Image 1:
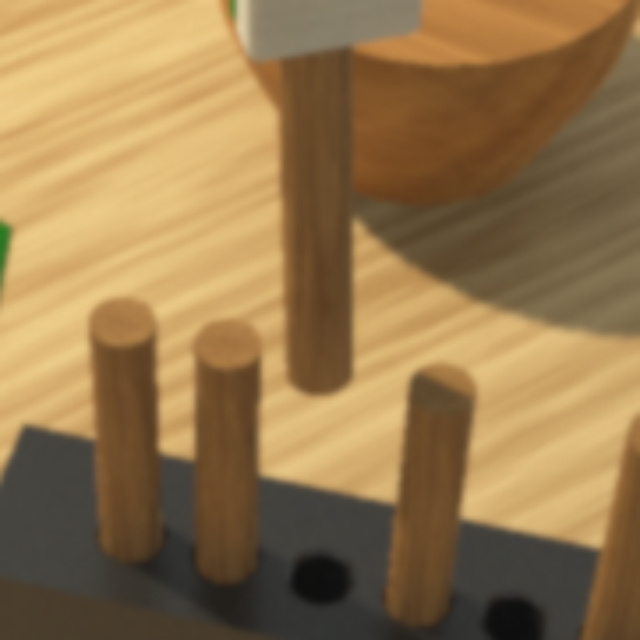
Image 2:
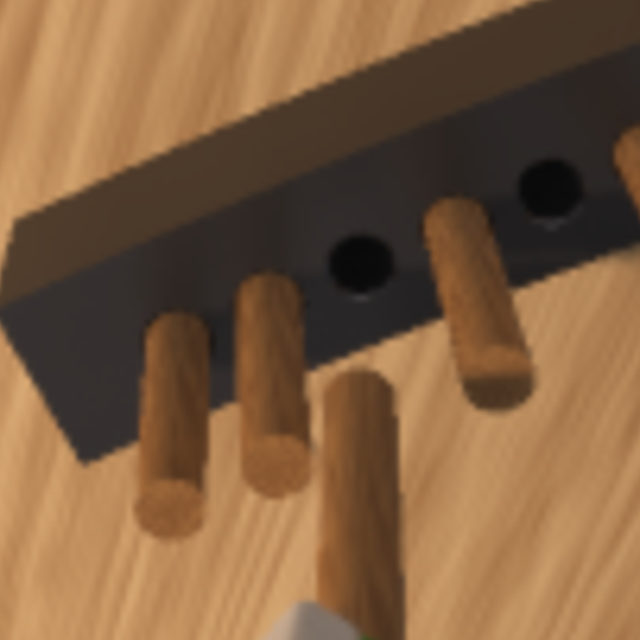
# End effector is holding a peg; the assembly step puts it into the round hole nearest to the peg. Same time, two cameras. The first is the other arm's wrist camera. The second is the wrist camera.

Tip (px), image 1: (319, 372)
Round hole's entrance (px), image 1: (321, 576)
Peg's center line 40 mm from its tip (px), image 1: (315, 114)
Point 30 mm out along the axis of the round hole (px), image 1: (330, 431)
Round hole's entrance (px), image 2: (362, 266)
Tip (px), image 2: (359, 400)
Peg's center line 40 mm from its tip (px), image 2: (360, 605)
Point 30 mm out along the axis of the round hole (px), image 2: (379, 372)
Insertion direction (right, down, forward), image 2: [-0.06, -0.65, 0.75]
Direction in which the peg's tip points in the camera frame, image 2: [0.00, -0.65, 0.76]
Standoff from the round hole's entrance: 38.2 mm
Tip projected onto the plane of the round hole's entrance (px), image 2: (341, 260)
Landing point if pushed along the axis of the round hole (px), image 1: (309, 562)
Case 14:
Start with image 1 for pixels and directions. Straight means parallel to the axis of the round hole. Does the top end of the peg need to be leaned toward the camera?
Yes
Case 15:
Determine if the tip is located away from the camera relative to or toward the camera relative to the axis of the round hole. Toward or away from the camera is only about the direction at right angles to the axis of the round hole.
Away
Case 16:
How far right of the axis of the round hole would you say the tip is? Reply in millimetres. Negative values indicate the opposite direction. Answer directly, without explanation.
-1.8
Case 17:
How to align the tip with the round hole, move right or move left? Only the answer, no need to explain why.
Right
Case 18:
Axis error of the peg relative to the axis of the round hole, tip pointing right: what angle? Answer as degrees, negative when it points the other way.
3
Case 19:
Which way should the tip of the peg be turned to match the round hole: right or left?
Left
